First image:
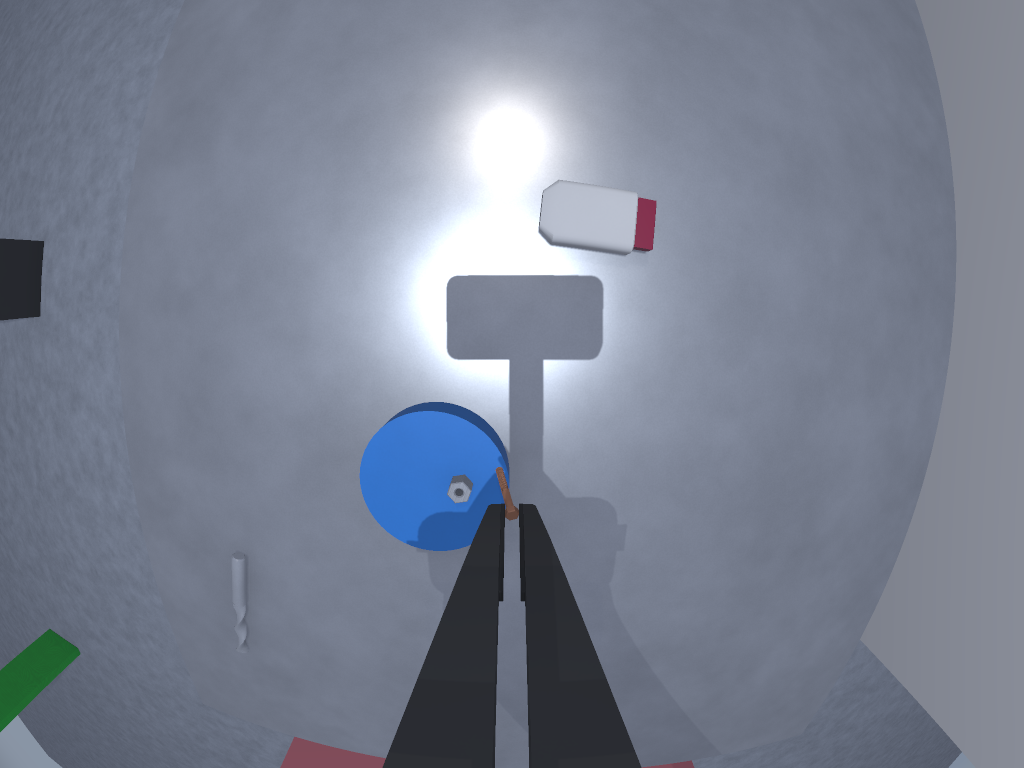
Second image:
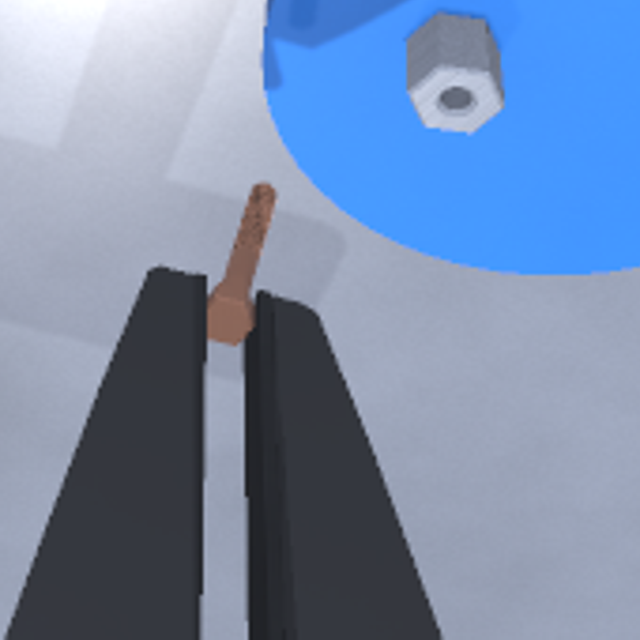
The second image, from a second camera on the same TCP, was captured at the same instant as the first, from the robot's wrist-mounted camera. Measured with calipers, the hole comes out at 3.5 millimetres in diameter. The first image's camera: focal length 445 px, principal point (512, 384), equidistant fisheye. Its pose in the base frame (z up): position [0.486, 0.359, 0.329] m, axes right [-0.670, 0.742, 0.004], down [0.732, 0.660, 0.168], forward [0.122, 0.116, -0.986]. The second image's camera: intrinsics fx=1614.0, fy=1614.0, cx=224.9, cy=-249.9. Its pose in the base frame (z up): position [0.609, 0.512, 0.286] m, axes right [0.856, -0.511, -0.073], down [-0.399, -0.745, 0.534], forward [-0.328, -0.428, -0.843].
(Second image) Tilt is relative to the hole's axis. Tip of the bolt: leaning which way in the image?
Right
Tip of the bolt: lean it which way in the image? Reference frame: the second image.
Left
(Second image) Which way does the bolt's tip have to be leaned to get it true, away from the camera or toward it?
Toward
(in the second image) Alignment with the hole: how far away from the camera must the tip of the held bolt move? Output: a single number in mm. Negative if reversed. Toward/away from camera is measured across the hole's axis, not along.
-7.1
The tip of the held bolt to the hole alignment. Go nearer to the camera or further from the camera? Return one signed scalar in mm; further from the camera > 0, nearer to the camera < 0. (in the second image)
-7.1
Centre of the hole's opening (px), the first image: (459, 493)
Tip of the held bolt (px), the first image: (499, 469)
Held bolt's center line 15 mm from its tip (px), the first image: (506, 494)
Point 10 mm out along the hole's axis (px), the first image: (456, 502)
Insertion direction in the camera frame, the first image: [0.00, -0.17, 0.99]
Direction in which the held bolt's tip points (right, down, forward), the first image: [-0.20, -0.47, 0.86]
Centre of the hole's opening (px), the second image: (456, 102)
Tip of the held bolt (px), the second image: (264, 194)
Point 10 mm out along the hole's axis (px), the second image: (461, 171)
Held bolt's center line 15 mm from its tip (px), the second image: (243, 262)
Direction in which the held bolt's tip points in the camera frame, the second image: [0.16, -0.19, 0.97]
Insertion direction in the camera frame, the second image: [0.07, -0.53, 0.84]
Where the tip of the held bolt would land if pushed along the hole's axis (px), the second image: (267, 144)
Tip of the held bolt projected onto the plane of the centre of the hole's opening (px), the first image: (499, 463)
